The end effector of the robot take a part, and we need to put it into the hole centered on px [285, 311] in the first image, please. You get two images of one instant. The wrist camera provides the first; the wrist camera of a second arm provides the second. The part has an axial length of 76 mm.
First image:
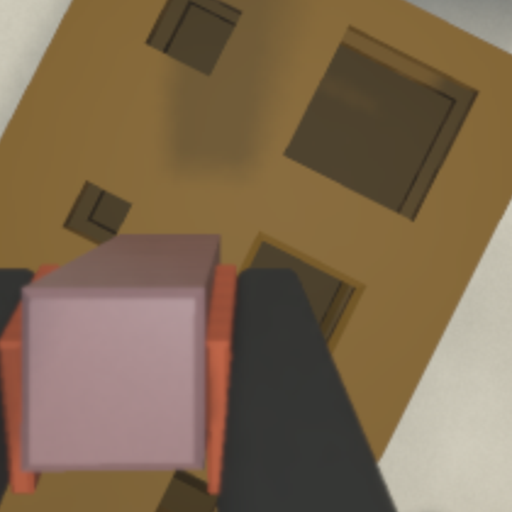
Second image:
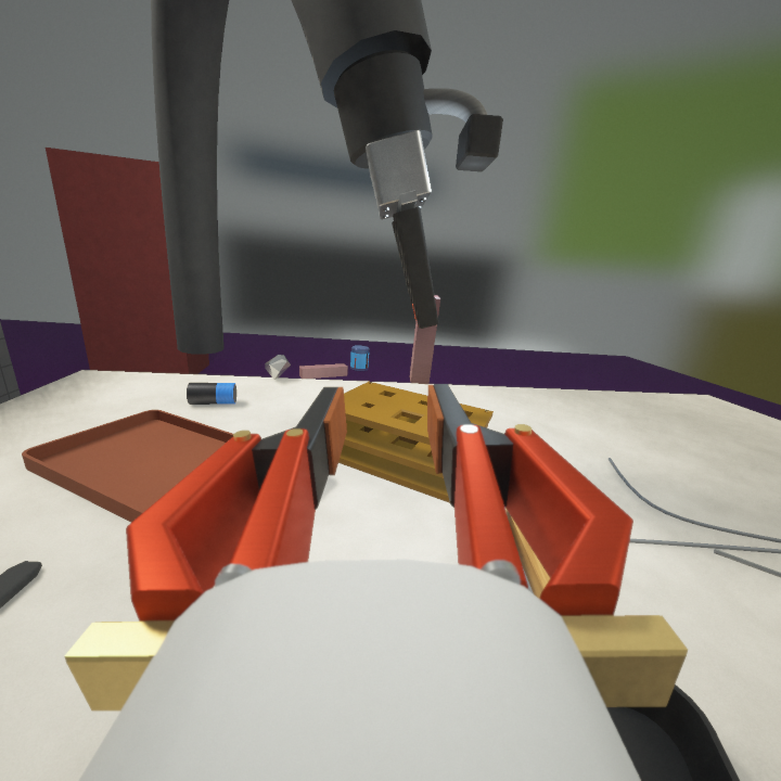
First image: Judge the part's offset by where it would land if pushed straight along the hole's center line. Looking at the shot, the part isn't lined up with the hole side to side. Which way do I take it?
Right
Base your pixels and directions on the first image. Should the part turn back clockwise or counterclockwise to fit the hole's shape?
clockwise
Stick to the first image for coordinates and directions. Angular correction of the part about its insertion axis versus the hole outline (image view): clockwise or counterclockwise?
clockwise
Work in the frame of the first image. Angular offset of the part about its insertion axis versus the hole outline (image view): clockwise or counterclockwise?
counterclockwise
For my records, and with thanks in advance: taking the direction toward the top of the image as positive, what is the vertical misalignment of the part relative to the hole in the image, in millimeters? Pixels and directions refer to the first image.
+8.6 mm
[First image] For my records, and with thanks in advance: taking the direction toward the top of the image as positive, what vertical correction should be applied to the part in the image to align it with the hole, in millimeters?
-8.6 mm
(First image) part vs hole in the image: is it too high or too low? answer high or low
high
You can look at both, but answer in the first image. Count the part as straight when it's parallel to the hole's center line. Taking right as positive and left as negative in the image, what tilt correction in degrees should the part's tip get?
2°
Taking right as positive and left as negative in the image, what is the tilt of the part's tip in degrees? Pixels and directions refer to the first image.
-2°
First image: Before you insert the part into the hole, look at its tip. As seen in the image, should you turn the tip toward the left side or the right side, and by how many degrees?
The right side, 2 degrees
